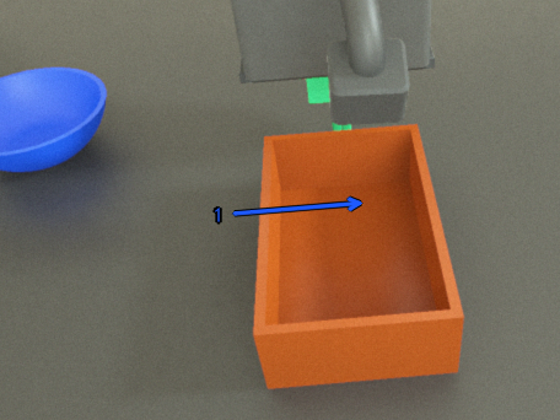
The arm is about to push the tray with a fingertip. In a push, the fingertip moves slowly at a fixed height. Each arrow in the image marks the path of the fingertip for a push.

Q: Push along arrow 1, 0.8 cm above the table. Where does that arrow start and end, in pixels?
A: From [235, 213] to [359, 203]

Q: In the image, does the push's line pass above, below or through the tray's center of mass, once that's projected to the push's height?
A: Above it

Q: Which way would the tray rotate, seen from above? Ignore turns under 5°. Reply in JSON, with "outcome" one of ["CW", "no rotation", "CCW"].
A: {"outcome": "CW"}
